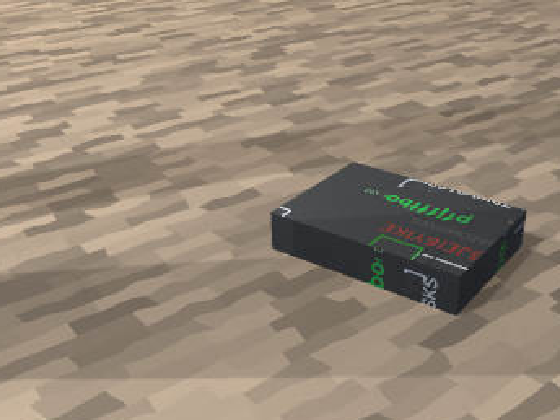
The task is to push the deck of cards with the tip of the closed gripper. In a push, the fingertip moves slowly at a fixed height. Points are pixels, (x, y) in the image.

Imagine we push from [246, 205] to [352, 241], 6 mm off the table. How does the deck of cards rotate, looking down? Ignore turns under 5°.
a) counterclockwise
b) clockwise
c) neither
a
